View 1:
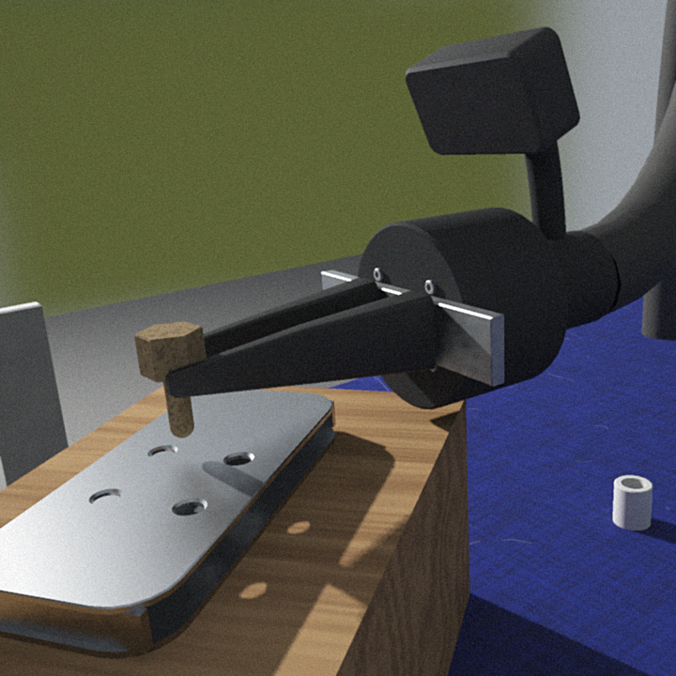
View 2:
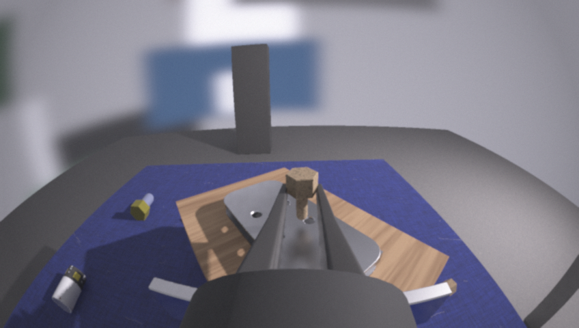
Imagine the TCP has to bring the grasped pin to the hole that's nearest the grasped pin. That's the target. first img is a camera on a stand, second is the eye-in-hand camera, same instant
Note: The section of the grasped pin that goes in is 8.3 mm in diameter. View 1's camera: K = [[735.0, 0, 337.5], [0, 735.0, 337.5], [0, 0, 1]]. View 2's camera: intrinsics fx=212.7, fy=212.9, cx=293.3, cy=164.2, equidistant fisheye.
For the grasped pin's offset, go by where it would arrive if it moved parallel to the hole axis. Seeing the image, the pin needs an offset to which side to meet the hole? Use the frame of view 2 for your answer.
The right

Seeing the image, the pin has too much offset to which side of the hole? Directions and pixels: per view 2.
The left

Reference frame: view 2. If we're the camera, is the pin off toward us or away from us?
toward us
